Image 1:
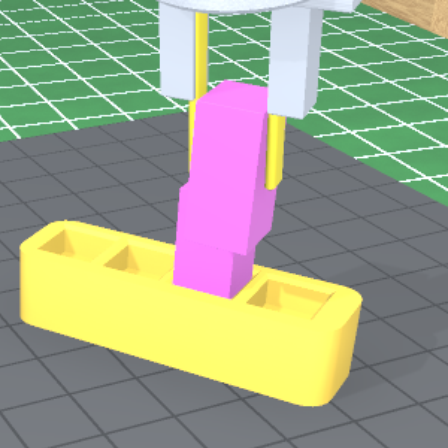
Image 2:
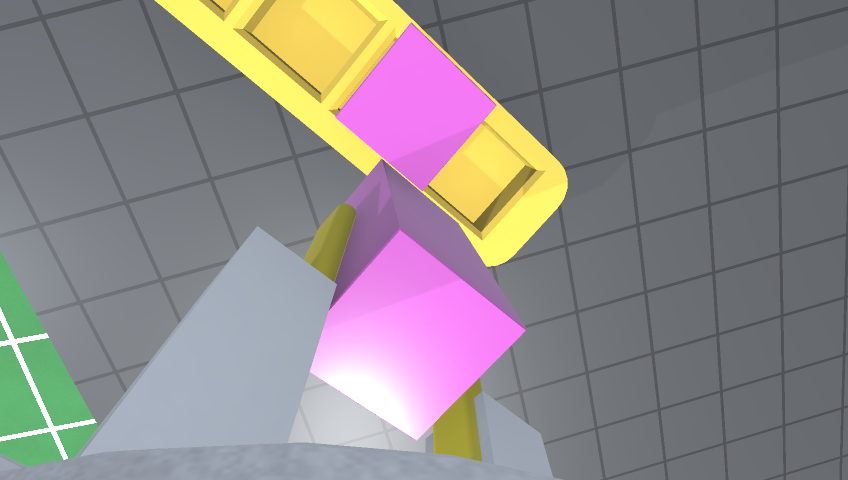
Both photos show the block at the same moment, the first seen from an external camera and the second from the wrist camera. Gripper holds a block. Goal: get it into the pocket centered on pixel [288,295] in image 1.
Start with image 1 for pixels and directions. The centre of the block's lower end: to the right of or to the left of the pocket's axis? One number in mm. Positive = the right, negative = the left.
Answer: -29.7

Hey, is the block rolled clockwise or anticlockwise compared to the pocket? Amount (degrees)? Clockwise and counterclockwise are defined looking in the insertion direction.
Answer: 0 deg

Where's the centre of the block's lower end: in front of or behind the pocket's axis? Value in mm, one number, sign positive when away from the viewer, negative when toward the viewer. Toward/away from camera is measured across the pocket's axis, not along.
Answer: -21.3

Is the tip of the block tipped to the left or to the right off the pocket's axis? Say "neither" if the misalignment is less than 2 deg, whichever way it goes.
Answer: neither

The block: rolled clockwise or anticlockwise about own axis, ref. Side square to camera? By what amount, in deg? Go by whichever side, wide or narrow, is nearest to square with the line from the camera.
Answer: 20 deg clockwise

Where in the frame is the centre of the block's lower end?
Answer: (227, 234)

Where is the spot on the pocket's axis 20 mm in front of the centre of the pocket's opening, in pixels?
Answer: (293, 257)

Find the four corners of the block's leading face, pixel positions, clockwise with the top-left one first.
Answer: (183, 239), (210, 214), (271, 229), (245, 256)

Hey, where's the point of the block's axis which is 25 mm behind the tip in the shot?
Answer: (233, 182)

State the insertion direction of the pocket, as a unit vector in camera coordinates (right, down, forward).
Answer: [0.02, 0.86, 0.52]

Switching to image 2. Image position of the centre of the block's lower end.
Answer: (387, 229)

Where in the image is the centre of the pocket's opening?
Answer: (480, 176)

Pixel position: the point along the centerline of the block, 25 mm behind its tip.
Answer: (393, 261)

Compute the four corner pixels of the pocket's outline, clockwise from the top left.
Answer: (478, 114), (538, 171), (482, 233), (421, 181)

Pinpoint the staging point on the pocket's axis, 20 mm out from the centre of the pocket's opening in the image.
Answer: (494, 186)

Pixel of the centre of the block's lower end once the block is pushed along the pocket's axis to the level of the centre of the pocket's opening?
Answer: (381, 201)

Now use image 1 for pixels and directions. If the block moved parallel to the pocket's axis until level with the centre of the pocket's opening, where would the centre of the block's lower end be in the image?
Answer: (219, 310)

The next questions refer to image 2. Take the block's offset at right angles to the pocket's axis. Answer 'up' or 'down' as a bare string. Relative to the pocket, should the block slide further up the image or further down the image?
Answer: up

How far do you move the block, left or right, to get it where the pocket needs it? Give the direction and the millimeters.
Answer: 35.6 mm right

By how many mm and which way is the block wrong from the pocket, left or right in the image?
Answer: 35.6 mm left
